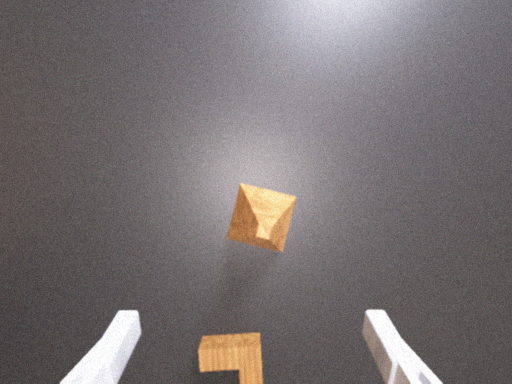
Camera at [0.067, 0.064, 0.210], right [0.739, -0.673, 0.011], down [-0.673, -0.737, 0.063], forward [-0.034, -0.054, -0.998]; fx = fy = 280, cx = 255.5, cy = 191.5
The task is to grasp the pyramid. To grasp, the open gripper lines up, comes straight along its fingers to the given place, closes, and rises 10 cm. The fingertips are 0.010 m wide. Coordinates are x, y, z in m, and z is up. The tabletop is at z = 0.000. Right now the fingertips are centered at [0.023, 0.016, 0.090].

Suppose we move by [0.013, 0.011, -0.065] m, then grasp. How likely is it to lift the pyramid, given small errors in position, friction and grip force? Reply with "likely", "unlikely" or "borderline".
unlikely
